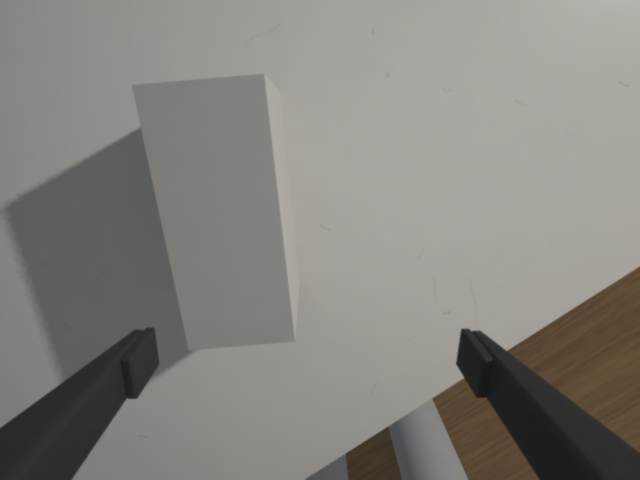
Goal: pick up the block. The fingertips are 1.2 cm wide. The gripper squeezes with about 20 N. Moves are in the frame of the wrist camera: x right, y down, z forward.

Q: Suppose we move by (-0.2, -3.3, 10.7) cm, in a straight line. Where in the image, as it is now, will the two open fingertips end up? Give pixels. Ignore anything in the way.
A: (237, 232) and (383, 234)

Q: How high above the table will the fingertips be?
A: 0.6 cm

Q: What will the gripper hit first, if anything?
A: The block
